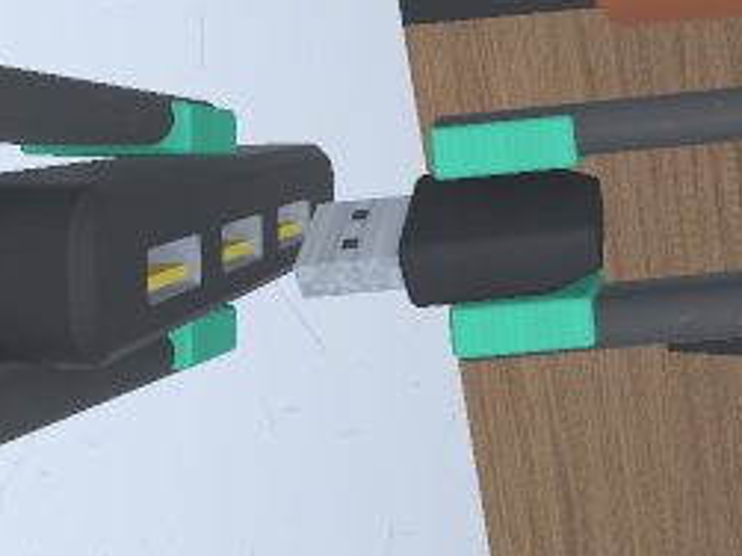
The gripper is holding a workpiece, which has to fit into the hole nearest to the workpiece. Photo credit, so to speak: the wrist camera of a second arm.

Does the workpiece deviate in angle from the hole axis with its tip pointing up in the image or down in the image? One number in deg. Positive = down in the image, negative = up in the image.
4.9
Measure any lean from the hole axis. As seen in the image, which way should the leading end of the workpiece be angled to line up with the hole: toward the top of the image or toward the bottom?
top
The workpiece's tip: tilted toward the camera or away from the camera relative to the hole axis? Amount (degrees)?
away, 3.0°
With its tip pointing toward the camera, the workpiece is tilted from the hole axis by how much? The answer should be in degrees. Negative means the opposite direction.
-3.0
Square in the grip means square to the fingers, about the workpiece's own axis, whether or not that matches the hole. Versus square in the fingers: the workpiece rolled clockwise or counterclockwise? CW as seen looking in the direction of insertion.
counterclockwise
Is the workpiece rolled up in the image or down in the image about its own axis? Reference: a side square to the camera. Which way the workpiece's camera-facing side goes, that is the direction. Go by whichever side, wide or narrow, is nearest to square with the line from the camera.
down
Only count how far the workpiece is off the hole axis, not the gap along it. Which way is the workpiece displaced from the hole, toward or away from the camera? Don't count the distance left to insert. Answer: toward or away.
toward
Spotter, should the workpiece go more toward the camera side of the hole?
No
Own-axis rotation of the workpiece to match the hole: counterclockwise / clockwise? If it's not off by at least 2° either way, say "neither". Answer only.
clockwise
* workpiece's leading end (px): (310, 250)
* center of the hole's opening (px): (243, 242)
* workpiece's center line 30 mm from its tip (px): (574, 224)
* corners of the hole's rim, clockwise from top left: (222, 226), (261, 213), (262, 257), (223, 274)
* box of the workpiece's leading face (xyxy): [291, 202, 326, 299]
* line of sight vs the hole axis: 70.9°
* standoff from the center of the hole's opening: 8.0 mm
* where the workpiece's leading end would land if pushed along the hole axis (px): (238, 250)
